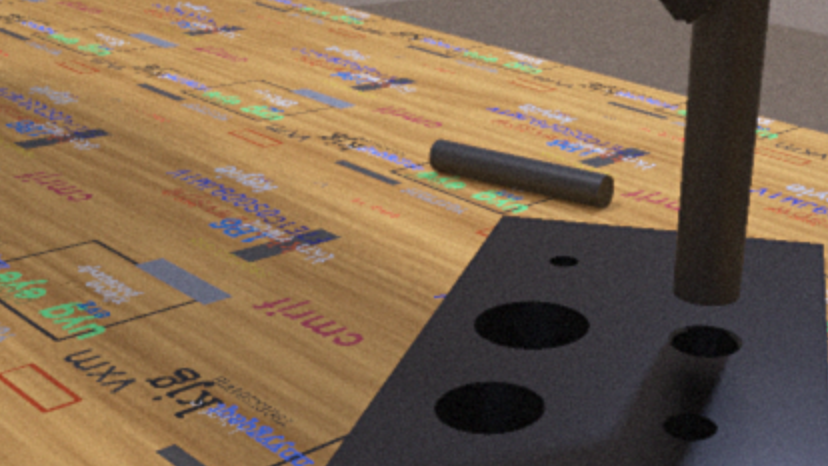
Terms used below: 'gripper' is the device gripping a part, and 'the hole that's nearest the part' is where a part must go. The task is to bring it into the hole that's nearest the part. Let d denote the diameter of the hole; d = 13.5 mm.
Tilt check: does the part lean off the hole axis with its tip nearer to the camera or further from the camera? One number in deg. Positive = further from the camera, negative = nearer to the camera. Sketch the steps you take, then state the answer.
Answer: If it were straight, the part would be seen about 67° from end-on
It's seen about 68° from end-on
Its top leans 68 - 67 = 1° further from the camera, so its tip points nearer to the camera
Answer: -1
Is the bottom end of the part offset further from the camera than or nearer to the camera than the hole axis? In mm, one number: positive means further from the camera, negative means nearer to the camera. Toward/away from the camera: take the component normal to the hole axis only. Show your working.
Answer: Tip at [706, 293], hole at [705, 340]
Gap along the axis ≈ 9.2 mm
Pushed straight in, it lands at [703, 336]
Its miss has a component of 4.6 px further from the camera
Scale that way ≈ 2.16 px/mm
Offset = 4.6 / 2.16 = 2.1 mm
Answer: 2.1
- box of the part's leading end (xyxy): [672, 280, 739, 306]
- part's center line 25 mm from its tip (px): [717, 166]
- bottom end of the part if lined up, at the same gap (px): [708, 297]
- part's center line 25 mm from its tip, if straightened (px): [716, 167]
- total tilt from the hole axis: 1 degree
